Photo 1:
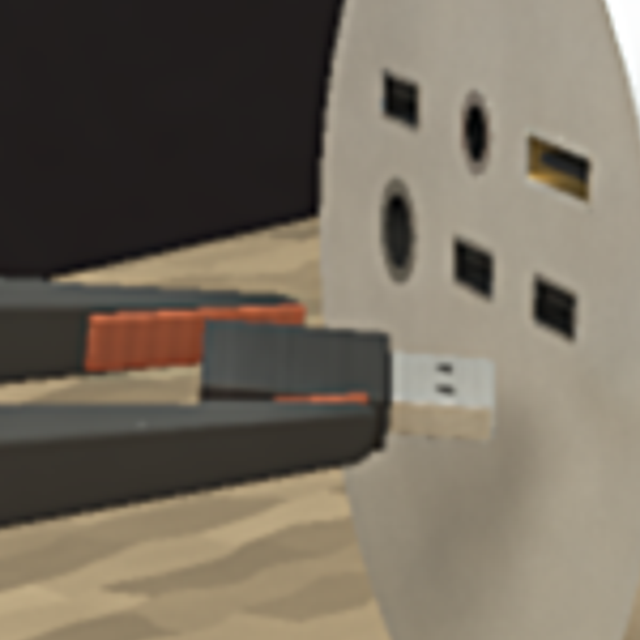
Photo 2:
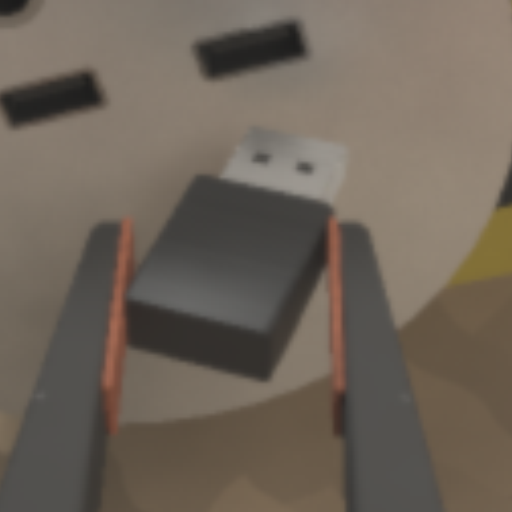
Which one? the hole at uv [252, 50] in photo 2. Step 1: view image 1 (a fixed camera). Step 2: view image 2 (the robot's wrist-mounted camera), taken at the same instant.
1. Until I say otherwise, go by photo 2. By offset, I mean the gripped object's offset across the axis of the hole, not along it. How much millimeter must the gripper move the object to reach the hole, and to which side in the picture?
5.7 mm to the left

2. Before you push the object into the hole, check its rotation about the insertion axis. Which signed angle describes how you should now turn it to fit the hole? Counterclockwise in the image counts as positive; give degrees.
+16.1°

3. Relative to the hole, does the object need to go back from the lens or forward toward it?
Forward toward the lens, 8.4 mm.

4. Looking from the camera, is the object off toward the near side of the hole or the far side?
Far side

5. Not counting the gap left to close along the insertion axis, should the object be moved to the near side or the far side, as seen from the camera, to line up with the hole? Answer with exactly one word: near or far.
near

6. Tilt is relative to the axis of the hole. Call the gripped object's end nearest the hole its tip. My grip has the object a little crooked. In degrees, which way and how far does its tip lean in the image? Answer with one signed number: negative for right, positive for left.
-19.0°

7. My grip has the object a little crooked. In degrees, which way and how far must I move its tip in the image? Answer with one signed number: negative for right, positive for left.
19.0°
